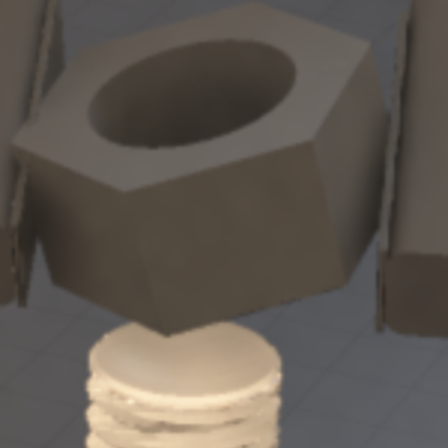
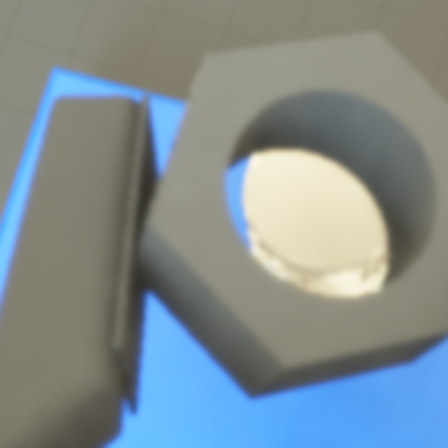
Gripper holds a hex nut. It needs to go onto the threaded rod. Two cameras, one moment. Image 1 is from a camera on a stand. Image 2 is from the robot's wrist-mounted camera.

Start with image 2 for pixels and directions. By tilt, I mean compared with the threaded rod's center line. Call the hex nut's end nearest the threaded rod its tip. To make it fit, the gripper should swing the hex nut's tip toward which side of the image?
Right
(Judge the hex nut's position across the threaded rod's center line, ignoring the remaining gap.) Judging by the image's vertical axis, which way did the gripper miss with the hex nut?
Down
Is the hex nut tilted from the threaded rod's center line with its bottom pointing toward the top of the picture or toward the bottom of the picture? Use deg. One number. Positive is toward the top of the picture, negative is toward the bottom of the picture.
-7.0
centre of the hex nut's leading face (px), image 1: (229, 237)
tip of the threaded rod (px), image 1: (185, 356)
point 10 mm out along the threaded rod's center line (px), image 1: (189, 243)
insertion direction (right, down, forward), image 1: [-0.06, 0.90, 0.43]
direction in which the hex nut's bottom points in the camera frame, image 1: [0.18, 0.83, 0.53]
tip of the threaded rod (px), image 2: (324, 193)
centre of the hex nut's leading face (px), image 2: (294, 242)
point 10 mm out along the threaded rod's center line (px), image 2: (325, 167)
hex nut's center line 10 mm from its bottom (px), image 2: (322, 204)
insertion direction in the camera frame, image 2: [-0.04, 0.27, 0.96]
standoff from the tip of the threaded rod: 8 mm
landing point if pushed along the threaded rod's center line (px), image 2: (295, 258)
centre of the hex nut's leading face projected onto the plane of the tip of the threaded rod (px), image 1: (226, 325)
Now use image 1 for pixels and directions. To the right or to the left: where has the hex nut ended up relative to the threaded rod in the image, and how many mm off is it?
To the right, 3 mm
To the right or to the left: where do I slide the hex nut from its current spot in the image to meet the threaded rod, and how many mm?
To the left, 3 mm
